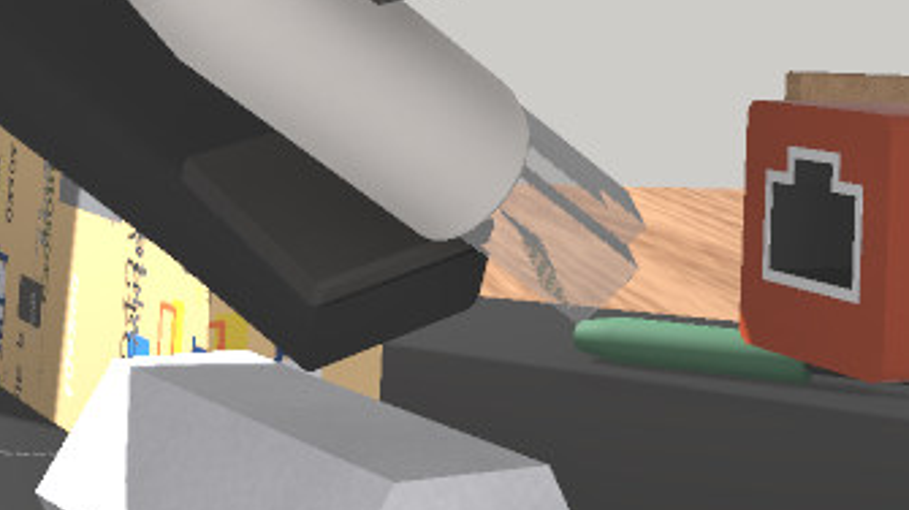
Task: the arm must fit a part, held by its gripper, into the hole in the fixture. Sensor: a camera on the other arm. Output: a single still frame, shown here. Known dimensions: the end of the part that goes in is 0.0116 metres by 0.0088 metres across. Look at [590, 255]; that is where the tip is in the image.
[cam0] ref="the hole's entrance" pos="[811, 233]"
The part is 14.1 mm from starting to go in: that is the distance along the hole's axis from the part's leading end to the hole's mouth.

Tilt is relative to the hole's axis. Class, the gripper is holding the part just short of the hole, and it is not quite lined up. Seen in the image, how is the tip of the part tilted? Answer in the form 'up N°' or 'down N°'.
down 29.3°
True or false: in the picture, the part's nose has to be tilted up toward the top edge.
True
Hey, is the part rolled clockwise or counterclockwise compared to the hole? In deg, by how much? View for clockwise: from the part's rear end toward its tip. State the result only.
Clockwise, 30.5°
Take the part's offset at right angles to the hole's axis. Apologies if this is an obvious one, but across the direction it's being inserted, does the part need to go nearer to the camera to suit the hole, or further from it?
nearer
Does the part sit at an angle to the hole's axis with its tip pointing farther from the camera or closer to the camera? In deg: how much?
Farther, 17.1°
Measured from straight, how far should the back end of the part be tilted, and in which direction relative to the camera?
17.1°, away from the camera
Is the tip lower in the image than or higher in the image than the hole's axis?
Lower
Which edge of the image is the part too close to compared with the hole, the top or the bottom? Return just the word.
bottom
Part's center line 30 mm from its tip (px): [335, 59]
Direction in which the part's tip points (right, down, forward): [0.62, 0.59, 0.52]
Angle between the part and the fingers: 67.5°
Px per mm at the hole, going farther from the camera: 6.9
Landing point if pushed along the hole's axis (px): [737, 252]
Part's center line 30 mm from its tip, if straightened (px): [233, 263]
